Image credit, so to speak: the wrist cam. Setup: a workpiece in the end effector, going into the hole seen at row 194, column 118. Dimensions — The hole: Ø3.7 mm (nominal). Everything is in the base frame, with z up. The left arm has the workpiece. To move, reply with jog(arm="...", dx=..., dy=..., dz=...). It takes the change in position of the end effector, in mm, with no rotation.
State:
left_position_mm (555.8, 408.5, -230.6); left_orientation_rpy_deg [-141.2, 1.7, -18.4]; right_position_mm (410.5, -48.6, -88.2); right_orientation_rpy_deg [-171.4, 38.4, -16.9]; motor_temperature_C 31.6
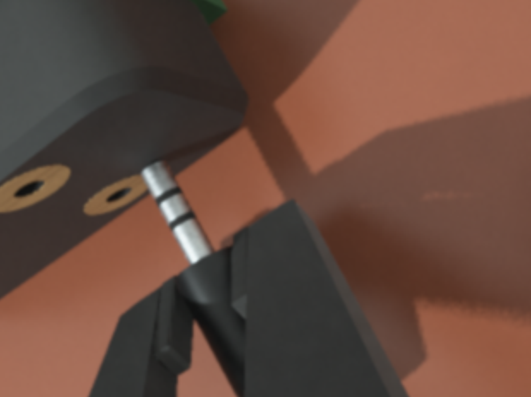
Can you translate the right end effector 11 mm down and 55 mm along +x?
jog(arm="right", dx=55.0, dy=0.0, dz=-11.0)
